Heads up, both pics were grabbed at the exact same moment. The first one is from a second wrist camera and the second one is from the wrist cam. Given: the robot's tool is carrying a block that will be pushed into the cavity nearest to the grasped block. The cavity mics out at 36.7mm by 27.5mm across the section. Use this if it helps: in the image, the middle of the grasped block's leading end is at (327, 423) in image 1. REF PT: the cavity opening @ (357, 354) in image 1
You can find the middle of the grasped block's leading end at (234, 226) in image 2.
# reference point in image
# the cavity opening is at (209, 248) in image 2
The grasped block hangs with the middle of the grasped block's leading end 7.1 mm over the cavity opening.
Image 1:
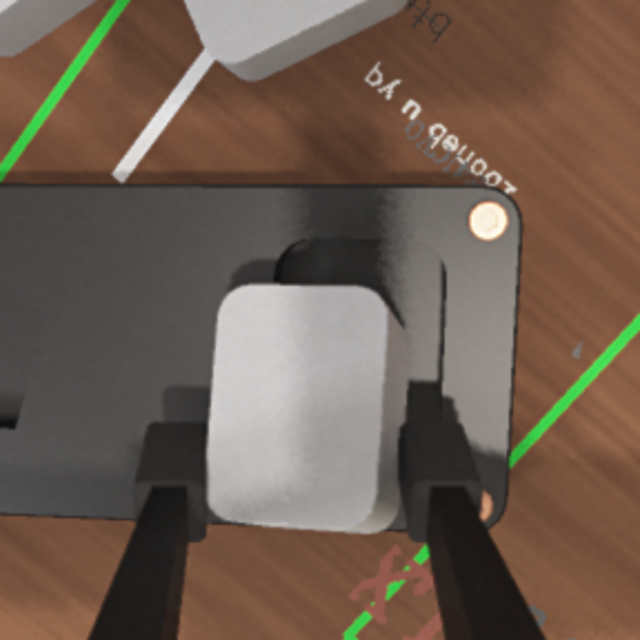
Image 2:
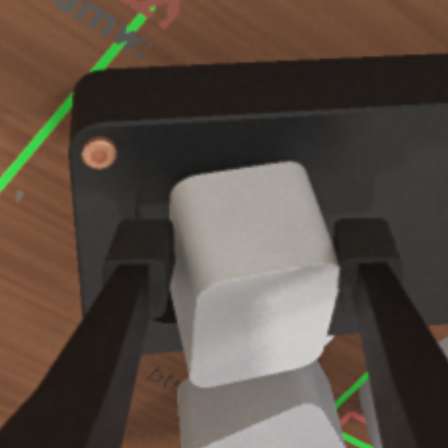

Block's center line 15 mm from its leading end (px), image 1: (305, 411)
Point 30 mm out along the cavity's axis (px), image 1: (343, 379)
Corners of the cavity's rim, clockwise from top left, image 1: (273, 237), (448, 239), (439, 468), (272, 462)
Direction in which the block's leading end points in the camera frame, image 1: [0.25, 0.08, 0.97]
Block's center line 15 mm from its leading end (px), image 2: (254, 295)
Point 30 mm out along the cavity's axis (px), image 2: (224, 360)
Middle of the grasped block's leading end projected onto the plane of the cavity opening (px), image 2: (230, 203)
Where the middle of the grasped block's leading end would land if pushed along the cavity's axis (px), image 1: (331, 416)
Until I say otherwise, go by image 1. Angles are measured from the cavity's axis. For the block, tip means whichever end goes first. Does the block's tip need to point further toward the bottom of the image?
No
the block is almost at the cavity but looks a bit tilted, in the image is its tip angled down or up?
its tip is angled down.
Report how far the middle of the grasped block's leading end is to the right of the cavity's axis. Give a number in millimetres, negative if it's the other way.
-4.2
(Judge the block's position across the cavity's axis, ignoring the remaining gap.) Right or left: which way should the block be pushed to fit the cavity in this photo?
It should be pushed to the right.
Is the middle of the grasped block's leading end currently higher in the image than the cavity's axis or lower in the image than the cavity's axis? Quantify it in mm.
10.2 mm lower
